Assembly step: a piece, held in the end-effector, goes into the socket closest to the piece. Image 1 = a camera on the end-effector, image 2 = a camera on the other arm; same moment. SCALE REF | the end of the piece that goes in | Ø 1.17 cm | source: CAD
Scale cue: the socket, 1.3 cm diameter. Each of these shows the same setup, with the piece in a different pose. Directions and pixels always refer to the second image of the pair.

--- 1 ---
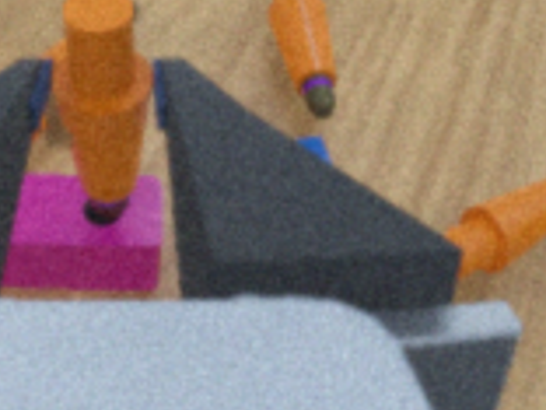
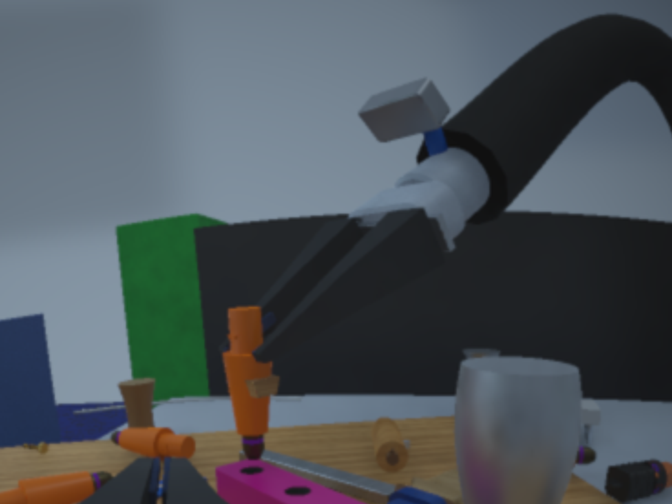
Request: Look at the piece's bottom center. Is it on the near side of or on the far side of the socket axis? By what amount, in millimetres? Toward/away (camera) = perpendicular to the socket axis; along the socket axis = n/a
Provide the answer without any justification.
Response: 4.0 mm to the far side

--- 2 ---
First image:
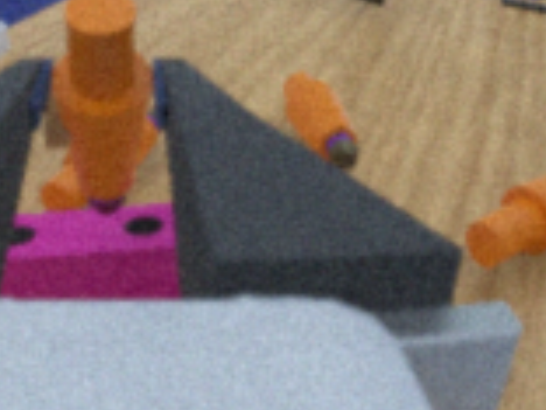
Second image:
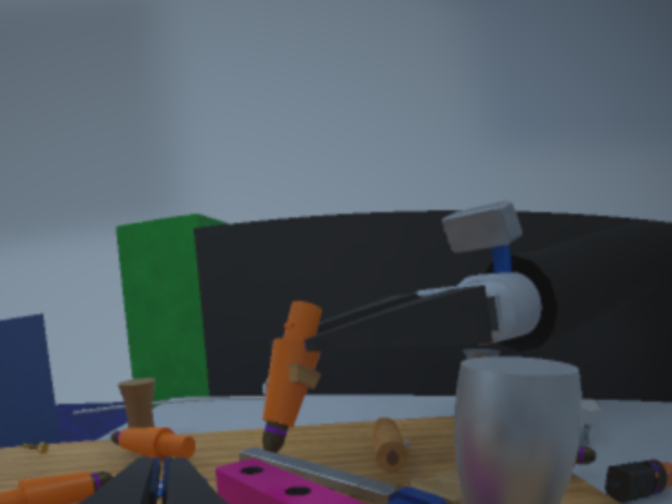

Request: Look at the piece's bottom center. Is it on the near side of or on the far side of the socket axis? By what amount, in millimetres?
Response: 5.8 mm to the near side

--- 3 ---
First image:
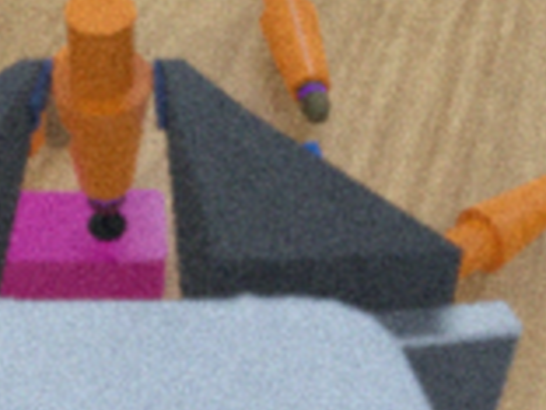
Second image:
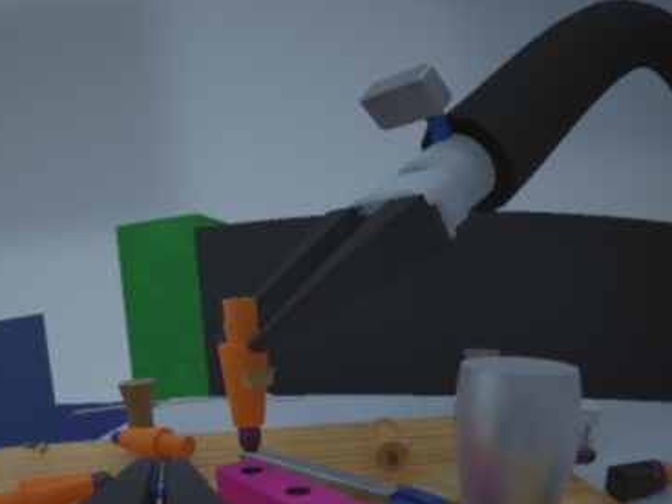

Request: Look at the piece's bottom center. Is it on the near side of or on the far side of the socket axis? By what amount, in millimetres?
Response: 0.0 mm
